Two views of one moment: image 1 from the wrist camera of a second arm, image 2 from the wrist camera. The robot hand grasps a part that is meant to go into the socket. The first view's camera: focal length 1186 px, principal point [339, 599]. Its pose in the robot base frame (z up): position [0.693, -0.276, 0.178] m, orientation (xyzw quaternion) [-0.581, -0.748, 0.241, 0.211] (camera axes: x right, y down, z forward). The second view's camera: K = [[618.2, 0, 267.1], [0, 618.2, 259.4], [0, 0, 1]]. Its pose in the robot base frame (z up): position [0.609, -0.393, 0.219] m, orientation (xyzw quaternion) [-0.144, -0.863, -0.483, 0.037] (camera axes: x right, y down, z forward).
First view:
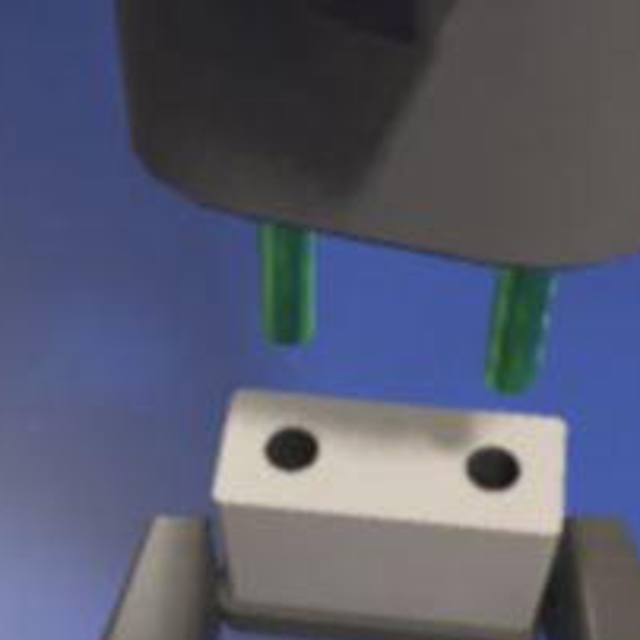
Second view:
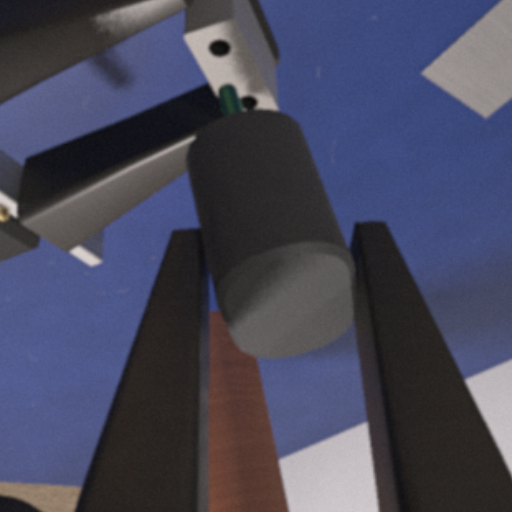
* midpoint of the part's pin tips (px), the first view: [396, 357]
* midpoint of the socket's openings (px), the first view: [391, 459]
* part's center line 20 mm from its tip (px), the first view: [412, 130]
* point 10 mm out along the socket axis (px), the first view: [396, 392]
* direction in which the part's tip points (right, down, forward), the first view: [-0.02, 0.64, 0.77]
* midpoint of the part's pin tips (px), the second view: [235, 120]
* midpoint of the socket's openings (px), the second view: [234, 76]
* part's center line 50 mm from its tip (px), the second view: [287, 294]
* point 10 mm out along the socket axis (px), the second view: [235, 106]
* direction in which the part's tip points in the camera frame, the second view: [-0.23, -0.80, 0.56]
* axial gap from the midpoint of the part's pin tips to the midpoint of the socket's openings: 14.7 mm
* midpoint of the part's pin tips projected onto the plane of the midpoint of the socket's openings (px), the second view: [234, 76]
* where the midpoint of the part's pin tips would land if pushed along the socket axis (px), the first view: [390, 460]
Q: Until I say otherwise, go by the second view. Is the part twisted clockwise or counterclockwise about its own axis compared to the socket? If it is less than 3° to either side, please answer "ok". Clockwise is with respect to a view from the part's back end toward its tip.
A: clockwise
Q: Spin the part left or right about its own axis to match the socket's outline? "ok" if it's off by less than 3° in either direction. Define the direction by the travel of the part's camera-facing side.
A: left
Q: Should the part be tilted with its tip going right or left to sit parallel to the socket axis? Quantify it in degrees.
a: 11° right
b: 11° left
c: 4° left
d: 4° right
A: a
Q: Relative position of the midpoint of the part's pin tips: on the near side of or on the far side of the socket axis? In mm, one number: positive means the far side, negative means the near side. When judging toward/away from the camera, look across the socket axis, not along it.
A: -0.1
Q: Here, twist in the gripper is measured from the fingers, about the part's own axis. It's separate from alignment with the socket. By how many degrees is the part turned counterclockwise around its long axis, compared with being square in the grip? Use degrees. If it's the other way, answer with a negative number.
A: 9
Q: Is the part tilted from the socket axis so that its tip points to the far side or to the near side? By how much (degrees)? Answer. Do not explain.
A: far side, 4°
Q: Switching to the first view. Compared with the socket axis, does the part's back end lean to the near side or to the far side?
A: far side
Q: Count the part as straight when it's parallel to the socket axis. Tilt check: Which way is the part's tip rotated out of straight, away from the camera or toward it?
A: The tip is rotated 12° toward the camera.
